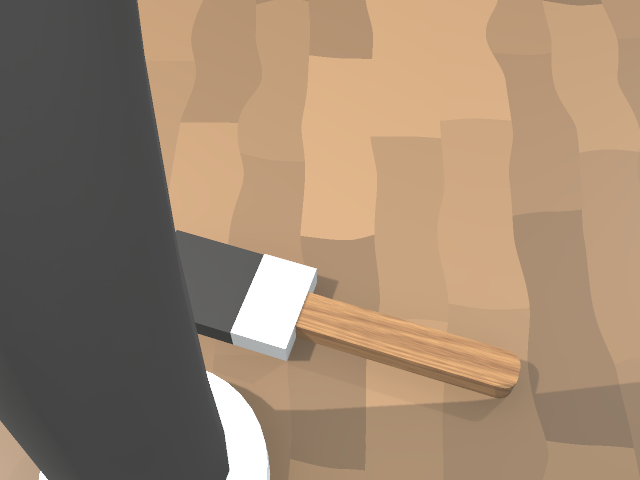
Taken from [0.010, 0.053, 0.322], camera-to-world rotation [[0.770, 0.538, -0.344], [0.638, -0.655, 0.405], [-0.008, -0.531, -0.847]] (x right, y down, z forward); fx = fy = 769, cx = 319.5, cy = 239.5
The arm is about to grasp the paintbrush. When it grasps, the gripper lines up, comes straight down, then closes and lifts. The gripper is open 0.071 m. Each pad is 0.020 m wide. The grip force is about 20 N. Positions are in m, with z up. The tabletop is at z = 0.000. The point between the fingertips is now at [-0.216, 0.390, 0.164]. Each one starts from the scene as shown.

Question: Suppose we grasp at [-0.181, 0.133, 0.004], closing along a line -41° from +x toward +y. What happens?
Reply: A finger catches its edge, and pushes it aside.

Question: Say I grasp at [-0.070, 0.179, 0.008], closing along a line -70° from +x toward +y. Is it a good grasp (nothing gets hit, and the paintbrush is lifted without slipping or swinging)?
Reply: Yes.

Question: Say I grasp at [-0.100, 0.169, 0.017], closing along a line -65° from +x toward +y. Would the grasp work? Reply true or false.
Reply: false

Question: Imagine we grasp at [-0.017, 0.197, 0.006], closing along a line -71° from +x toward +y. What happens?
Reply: It's held firmly, and lifts cleanly.

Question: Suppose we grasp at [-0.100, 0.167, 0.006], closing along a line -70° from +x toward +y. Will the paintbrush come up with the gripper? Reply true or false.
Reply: true

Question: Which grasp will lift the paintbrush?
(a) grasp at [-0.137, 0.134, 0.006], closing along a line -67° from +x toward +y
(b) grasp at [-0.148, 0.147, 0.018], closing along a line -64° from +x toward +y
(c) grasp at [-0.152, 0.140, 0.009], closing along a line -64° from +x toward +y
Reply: (c)

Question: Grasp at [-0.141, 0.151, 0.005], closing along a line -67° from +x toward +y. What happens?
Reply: It's held firmly, and lifts cleanly.

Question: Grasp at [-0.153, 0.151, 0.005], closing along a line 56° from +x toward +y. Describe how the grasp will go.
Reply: A finger hits the paintbrush on the way in.

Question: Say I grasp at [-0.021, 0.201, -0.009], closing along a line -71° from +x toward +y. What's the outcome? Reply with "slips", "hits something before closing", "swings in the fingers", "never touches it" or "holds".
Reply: hits something before closing
